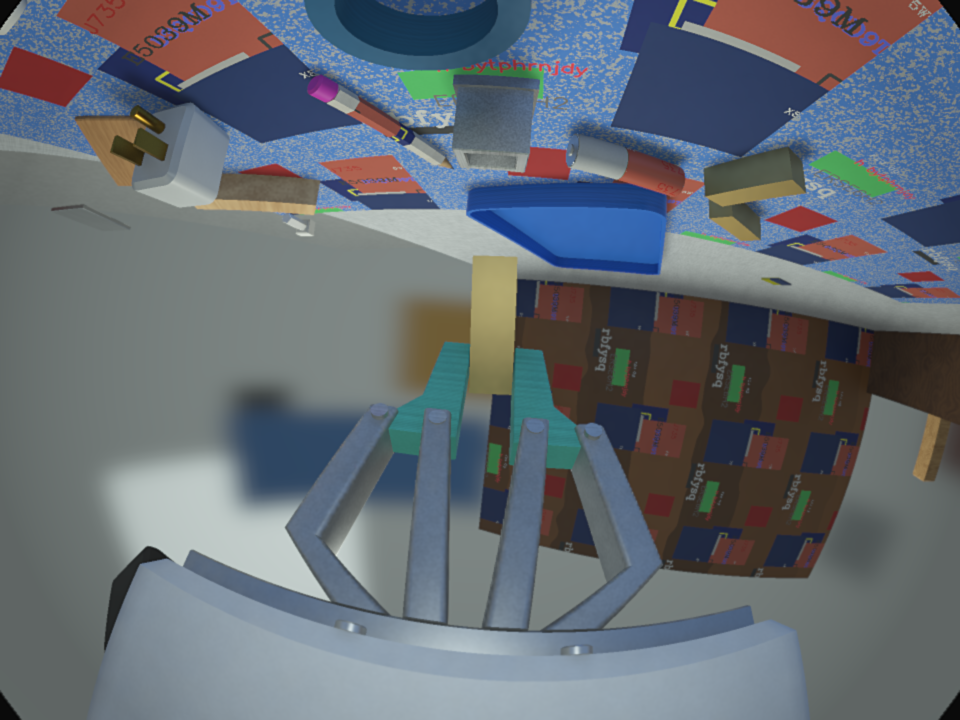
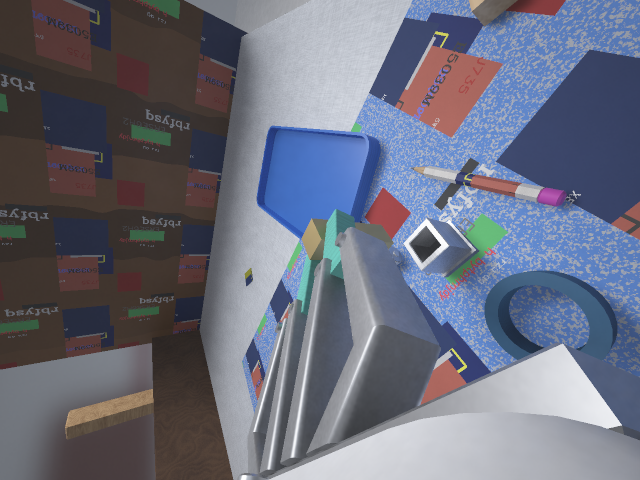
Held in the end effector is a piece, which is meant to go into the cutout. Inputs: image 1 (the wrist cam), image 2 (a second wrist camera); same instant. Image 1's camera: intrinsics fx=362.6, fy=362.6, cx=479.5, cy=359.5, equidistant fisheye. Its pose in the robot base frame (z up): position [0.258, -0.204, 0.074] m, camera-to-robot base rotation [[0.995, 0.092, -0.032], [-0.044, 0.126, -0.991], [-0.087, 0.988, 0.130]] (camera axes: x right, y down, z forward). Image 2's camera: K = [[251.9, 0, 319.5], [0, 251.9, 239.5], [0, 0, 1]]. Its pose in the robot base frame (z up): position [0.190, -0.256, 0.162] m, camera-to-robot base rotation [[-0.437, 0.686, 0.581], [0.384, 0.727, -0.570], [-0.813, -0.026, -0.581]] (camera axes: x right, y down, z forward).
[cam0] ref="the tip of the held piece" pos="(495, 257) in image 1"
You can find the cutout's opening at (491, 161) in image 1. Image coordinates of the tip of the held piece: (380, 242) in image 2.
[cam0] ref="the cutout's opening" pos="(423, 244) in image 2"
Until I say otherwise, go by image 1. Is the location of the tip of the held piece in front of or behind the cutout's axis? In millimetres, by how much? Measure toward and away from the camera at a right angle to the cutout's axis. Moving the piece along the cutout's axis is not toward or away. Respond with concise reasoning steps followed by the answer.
Image 1: leading end at (495, 257), cutout at (491, 161)
Image 2: leading end at (380, 242), cutout at (423, 244)
Let g be the gap along the axis, d the offset away from image 1's camera, and s the offset to the right in image 1
s ≈ 3.9 mm
In image 1 it looks 30.8 mm out along the axis: 0.96 g + 0.27 d = 30.8
In image 2 it looks 3.2 mm across the axis (down is positive): -0.64 d + 0.77 s = 3.2
Solving: g = 32.2 mm, d = -0.3 mm
Answer: in front, 0.3 mm

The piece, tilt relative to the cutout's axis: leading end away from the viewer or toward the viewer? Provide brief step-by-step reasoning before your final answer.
If it were straight, the piece would be seen about 89° from end-on
It's seen about 85° from end-on
Its tail end leans 89 - 85 = 4° toward the viewer, so its leading end points away from the viewer
Answer: away

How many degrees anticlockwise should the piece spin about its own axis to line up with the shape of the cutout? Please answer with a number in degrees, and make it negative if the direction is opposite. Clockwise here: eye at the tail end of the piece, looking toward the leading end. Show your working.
Across its leading end, its midline runs from (474, 257) to (516, 258)
Matched to the cutout, that would run from (474, 257) to (516, 258)
So it's rolled about 0°
Answer: 0
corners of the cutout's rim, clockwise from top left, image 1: (465, 153), (516, 157), (514, 169), (469, 166)
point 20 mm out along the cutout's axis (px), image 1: (486, 219)
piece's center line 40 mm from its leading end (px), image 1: (491, 378)
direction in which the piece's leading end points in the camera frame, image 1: [0.03, -0.98, -0.20]
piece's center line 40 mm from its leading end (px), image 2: (316, 239)
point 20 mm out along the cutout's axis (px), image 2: (400, 240)
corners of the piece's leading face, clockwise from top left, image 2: (381, 224), (394, 242), (379, 260), (368, 241)
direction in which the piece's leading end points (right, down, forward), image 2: [0.86, 0.04, 0.51]
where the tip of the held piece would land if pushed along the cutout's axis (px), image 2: (419, 249)
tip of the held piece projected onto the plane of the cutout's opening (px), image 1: (503, 162)

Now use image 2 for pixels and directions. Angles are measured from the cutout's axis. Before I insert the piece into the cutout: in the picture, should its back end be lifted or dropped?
Lifted
